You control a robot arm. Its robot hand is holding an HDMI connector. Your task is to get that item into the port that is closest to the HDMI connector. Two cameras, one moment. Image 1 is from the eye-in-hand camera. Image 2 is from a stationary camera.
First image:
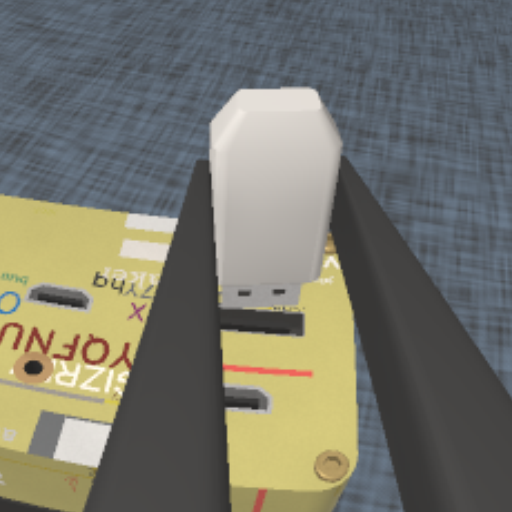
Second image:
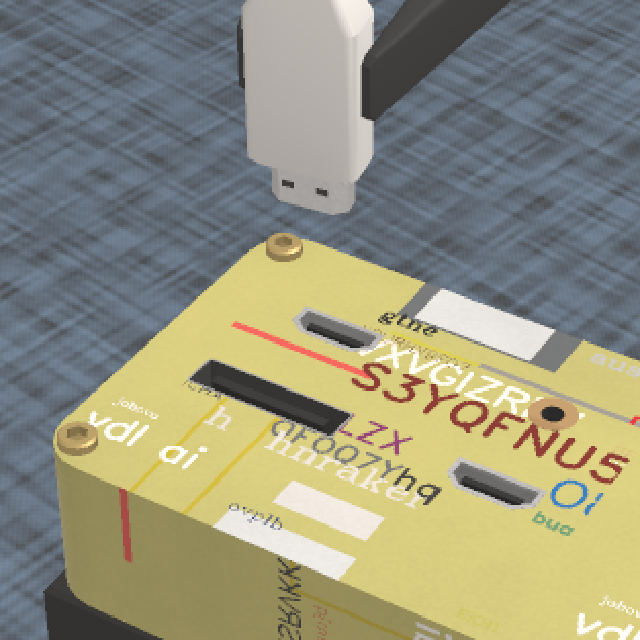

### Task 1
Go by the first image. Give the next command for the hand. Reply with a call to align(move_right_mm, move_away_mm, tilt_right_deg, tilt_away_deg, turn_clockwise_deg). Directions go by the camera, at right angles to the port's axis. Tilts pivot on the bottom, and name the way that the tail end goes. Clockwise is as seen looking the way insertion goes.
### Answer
align(-2.2, -4.4, 1, -3, 8)
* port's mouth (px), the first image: (233, 397)
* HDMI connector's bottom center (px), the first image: (258, 299)
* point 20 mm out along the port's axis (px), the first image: (240, 345)
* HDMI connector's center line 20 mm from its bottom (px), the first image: (267, 219)
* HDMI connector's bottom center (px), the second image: (311, 201)
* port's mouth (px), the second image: (335, 331)
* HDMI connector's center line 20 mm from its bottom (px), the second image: (309, 102)
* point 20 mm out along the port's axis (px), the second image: (336, 239)
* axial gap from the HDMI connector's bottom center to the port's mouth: 29.7 mm
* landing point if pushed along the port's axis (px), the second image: (311, 339)
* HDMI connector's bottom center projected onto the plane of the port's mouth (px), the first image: (246, 382)

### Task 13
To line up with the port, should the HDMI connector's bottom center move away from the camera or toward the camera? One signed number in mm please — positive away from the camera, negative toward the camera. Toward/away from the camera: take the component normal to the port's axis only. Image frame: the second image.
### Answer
+2.5

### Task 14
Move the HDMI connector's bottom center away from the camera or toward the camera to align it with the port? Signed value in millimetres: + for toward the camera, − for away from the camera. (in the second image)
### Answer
-2.5
